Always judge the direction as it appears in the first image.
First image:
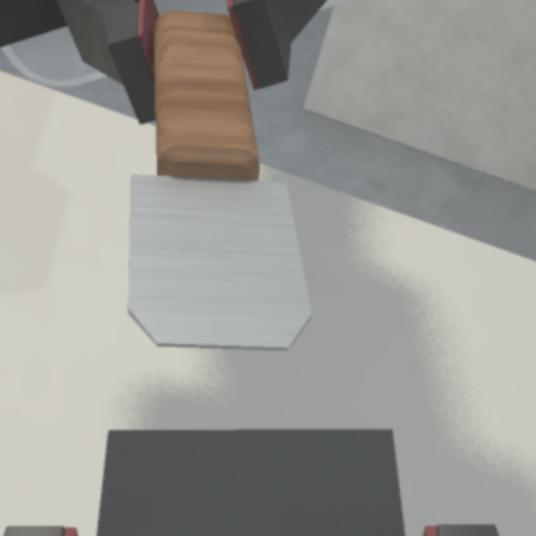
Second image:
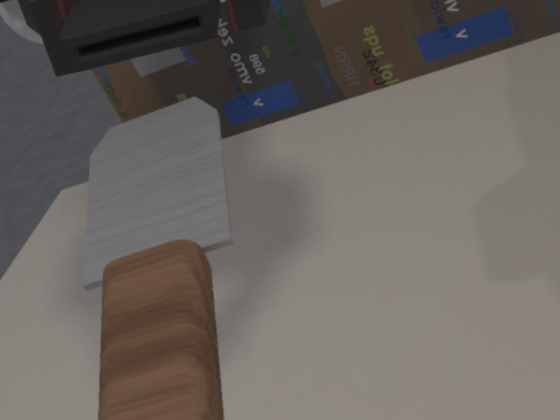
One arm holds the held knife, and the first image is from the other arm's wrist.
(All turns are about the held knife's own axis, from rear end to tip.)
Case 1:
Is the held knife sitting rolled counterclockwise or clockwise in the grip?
clockwise
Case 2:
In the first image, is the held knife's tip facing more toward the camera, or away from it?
toward
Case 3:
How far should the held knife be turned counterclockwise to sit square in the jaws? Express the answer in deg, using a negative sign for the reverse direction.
+22.2
